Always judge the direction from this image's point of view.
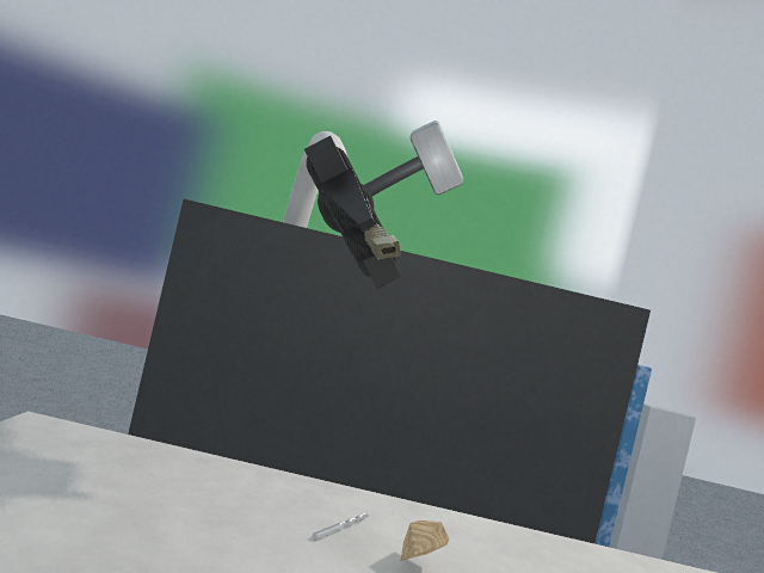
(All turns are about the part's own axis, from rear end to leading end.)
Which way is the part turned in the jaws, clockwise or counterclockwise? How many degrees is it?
Clockwise, 19.4°

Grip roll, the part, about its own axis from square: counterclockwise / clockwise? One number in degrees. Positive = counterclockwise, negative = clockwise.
-19.4
